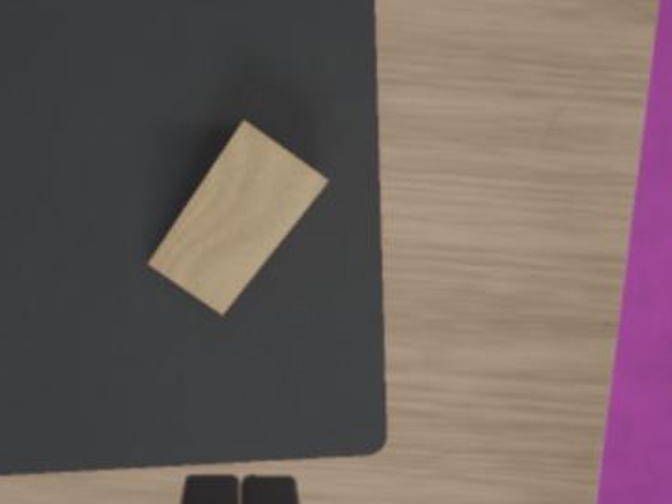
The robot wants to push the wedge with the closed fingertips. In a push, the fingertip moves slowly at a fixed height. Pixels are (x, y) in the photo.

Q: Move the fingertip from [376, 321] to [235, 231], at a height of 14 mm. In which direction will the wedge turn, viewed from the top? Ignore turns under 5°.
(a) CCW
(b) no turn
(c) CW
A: c
